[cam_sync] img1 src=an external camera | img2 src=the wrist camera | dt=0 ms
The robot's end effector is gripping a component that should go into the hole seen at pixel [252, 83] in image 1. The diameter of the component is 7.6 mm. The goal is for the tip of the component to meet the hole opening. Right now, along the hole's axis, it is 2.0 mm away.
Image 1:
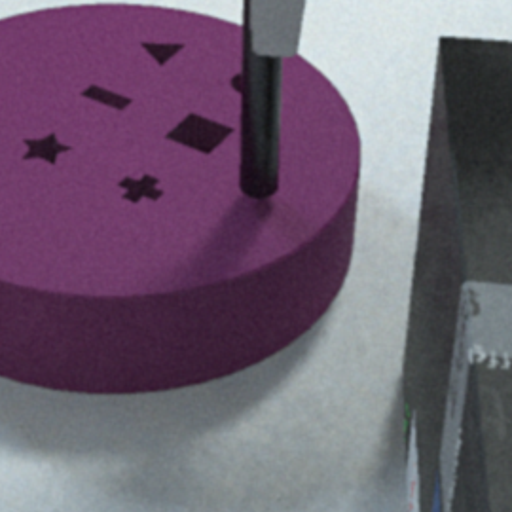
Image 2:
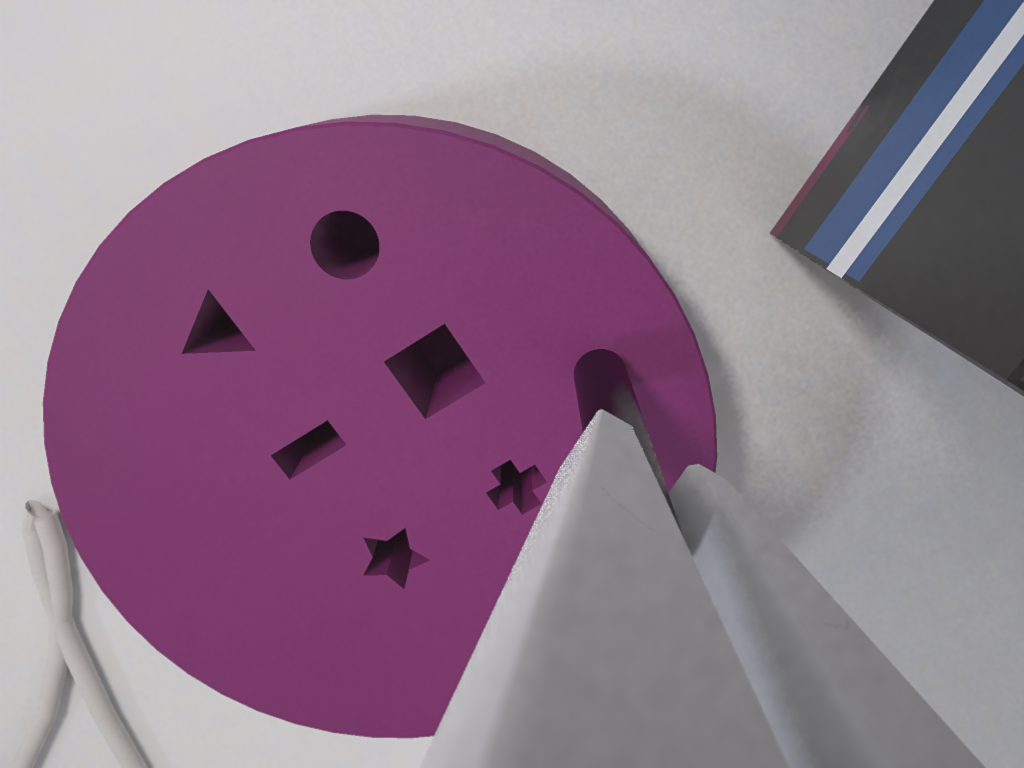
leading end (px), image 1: [258, 190]
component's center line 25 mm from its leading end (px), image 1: [261, 81]
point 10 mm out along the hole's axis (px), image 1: [254, 43]
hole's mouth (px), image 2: [344, 245]
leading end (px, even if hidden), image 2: [599, 371]
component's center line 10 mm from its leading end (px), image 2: [606, 397]
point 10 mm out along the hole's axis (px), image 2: [330, 259]
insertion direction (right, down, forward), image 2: [0.00, -0.33, 0.94]
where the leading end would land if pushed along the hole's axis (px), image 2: [598, 367]
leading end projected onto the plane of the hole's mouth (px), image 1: [258, 199]

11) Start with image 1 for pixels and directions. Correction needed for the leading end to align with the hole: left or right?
left

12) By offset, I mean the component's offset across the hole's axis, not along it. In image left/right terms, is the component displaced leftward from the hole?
No

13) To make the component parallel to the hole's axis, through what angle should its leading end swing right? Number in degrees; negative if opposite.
-1

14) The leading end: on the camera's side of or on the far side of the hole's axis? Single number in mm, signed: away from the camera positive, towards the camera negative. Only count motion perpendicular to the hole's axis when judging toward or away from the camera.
-39.7

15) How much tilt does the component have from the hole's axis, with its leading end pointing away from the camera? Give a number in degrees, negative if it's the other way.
0

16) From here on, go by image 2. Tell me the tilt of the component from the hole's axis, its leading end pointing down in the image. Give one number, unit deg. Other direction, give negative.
-1
